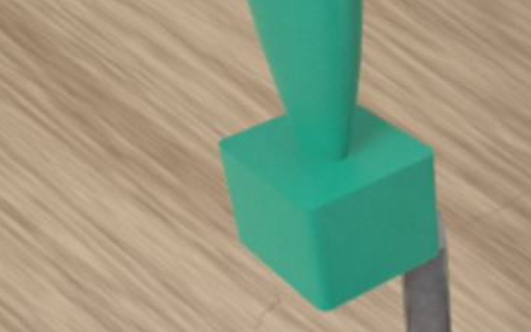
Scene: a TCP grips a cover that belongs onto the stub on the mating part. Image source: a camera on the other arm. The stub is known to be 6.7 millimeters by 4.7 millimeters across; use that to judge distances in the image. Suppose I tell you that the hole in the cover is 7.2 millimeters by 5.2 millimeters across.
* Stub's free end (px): (420, 230)
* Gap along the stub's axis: 1 mm
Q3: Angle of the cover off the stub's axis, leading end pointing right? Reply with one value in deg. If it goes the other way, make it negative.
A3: 0.1
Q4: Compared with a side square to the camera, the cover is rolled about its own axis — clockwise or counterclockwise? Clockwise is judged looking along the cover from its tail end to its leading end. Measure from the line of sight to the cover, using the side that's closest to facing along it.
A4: Counterclockwise
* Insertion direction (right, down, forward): [0.08, 0.75, 0.66]
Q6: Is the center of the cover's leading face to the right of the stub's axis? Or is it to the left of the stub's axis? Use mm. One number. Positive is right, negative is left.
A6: -8
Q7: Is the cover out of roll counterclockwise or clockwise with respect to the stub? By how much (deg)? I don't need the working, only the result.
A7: Counterclockwise, 32.6°
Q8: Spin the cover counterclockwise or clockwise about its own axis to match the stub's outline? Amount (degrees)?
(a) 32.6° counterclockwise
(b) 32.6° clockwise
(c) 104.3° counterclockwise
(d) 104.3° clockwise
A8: b
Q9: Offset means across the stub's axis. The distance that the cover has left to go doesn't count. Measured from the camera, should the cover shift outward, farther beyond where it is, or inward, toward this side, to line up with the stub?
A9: Outward
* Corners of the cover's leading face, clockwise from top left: (236, 241), (349, 188), (444, 254), (323, 317)
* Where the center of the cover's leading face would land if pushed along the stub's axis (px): (339, 257)
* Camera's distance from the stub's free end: 9.7 cm
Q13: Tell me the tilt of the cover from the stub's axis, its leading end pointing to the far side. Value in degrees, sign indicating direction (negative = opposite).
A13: 0.1
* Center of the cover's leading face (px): (337, 247)
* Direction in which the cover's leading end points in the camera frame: [0.08, 0.75, 0.66]
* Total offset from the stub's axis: 9 mm
